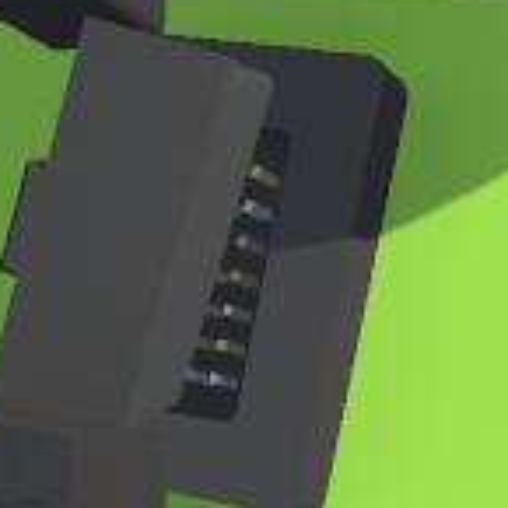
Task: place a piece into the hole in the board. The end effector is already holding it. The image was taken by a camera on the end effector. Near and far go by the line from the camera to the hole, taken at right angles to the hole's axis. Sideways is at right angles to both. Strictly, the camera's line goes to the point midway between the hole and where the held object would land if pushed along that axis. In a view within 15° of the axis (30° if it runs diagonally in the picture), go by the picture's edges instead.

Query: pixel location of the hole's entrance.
(211, 270)
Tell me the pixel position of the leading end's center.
(167, 228)
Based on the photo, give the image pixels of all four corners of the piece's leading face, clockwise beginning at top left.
(157, 41), (277, 76), (177, 408), (65, 370)
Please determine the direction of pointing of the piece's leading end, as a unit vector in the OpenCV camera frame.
[0.31, -0.23, 0.92]
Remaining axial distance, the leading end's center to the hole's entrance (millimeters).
21.3 mm
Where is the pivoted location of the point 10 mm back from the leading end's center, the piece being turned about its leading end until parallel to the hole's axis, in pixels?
(102, 200)
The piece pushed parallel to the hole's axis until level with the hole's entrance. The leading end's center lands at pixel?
(276, 276)
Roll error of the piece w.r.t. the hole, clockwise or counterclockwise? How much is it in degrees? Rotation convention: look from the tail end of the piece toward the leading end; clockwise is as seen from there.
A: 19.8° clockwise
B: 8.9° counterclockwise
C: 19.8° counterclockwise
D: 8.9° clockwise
D
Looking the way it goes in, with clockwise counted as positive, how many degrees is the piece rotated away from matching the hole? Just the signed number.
+8.9
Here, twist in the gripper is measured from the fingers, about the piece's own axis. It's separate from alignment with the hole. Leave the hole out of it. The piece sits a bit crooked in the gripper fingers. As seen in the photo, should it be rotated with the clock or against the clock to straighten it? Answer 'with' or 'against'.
against
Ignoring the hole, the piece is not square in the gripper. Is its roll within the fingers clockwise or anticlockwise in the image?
Clockwise
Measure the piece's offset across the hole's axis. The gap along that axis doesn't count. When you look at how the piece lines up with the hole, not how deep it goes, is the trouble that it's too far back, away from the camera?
No
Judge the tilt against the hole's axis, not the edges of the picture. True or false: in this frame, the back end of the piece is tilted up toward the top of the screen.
False
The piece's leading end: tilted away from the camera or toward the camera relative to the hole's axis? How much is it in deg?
Away, 11.1°
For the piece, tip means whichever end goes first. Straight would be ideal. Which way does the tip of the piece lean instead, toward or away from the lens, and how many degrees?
Away from the lens, 11.1°
